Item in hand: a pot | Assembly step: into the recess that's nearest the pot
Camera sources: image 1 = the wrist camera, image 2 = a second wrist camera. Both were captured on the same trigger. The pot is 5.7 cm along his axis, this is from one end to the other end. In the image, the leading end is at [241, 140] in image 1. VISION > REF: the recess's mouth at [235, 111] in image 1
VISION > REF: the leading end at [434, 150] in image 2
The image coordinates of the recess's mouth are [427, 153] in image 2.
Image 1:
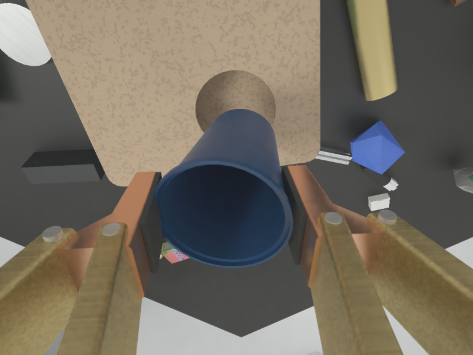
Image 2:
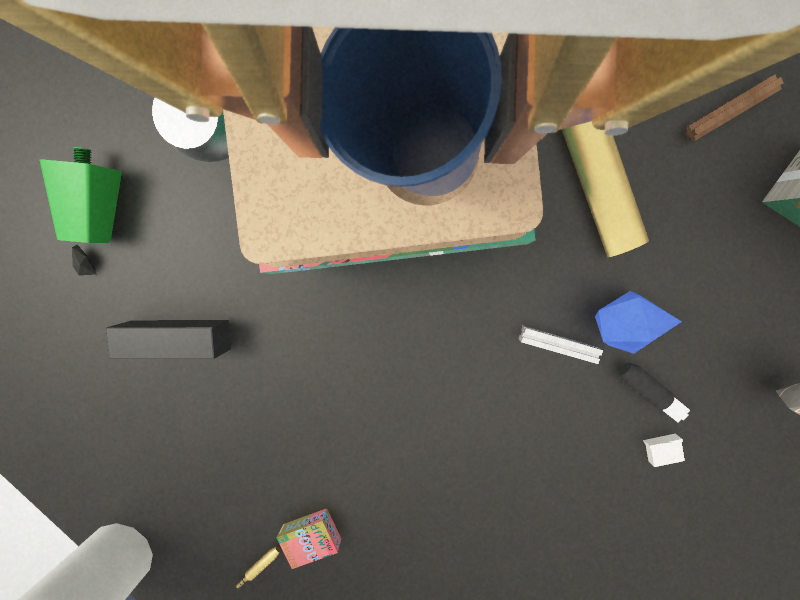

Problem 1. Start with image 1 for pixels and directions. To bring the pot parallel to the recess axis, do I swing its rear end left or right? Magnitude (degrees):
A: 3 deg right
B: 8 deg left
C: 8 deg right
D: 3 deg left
C
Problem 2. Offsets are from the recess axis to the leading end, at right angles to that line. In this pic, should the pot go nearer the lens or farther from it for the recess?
Nearer
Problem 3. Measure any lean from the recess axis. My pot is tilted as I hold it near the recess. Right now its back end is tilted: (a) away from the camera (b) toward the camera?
a
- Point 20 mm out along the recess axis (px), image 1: [235, 126]
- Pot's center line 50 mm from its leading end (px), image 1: [224, 207]
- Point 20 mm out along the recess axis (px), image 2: [426, 136]
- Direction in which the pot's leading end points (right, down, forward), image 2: [0.20, -0.08, 0.98]
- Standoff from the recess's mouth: 23 mm
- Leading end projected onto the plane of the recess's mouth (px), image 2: [433, 168]
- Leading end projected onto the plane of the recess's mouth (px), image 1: [240, 122]
